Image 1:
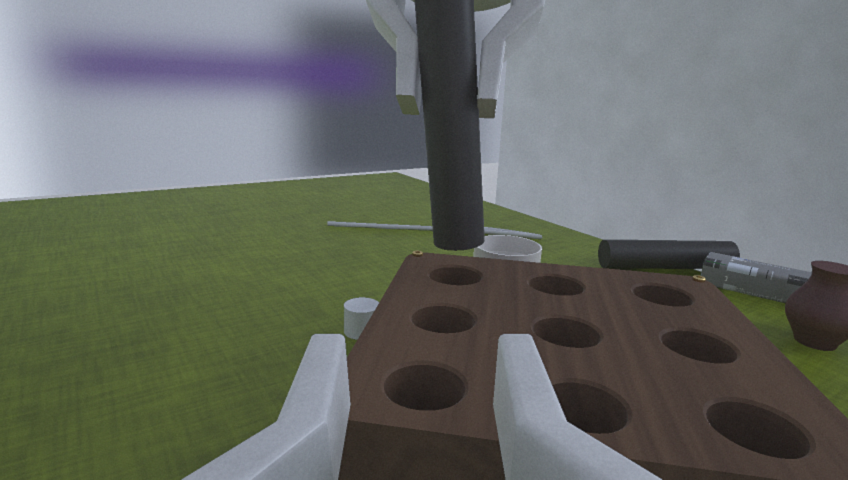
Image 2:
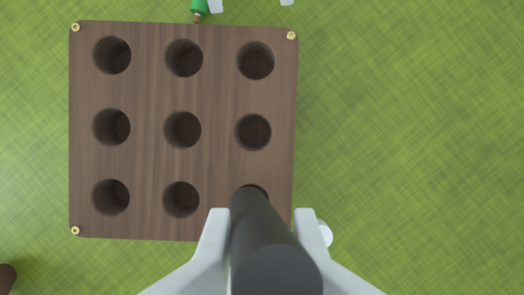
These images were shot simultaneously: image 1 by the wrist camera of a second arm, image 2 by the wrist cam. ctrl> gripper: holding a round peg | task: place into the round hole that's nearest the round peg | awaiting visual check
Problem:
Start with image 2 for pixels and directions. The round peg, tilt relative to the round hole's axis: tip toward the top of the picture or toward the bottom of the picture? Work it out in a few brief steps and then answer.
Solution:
Tip at (248, 205)
50 mm back along its center line: (255, 227)
If it were straight, that would be at (243, 233)
The difference has a component of 6.0 px toward the top of the picture
At about 2.12 px/mm, that's 6.0 / 2.12 = 2.8 mm
Its tail end leans asin(2.8 / 50) = 3° that way, so its tip points toward the bottom of the picture
So: down

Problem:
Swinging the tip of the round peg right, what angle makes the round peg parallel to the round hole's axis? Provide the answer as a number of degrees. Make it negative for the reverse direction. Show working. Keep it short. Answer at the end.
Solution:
Tip at (248, 205)
50 mm back along its center line: (255, 227)
If it were straight, that would be at (243, 233)
The difference has a component of 12.3 px right
At about 2.16 px/mm, that's 12.3 / 2.16 = 5.7 mm
Its tail end leans asin(5.7 / 50) = 7° that way, so its tip points left
So: 7

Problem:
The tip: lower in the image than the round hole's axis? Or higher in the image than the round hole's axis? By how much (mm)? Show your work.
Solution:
Tip at (248, 205), round hole at (251, 202)
Gap along the axis ≈ 17.8 mm
Pushed straight in, it lands at (249, 199)
Its miss has a component of 3.4 px toward the top of the picture
Scale that way ≈ 1.44 px/mm
Offset = 3.4 / 1.44 = 2.4 mm
So: higher, 2.4 mm
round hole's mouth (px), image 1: (455, 274)
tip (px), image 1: (459, 241)
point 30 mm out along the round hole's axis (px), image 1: (458, 215)
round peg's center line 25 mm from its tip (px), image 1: (455, 190)
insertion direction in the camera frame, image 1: [-0.04, 0.96, 0.28]
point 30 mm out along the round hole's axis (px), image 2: (249, 215)
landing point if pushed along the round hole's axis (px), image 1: (456, 276)

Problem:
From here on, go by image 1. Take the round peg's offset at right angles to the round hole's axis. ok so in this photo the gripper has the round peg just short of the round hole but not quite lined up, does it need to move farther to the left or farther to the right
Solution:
farther to the left

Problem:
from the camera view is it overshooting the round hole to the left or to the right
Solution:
to the right
